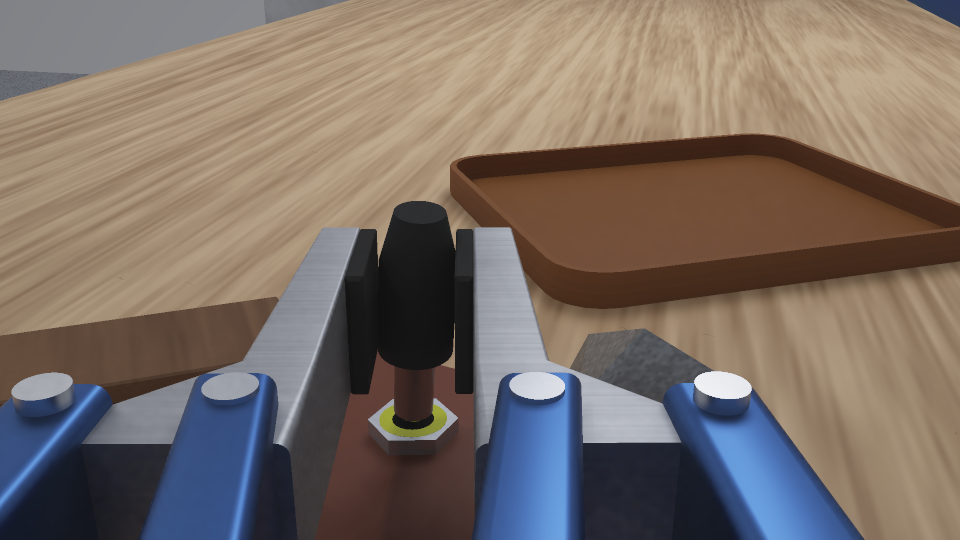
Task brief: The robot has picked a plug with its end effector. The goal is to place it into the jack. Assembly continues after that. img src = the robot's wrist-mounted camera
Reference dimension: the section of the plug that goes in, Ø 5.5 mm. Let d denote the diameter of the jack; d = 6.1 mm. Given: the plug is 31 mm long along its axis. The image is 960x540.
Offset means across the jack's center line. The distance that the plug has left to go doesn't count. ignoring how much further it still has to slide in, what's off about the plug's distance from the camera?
it's too close
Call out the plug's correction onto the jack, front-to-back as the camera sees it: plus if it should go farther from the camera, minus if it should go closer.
+3.9 mm
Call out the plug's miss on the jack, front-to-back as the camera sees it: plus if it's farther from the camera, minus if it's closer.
-3.9 mm
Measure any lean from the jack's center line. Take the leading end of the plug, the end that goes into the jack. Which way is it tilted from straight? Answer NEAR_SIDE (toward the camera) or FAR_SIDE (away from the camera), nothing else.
FAR_SIDE
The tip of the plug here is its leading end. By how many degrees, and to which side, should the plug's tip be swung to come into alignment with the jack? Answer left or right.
3 degrees, right
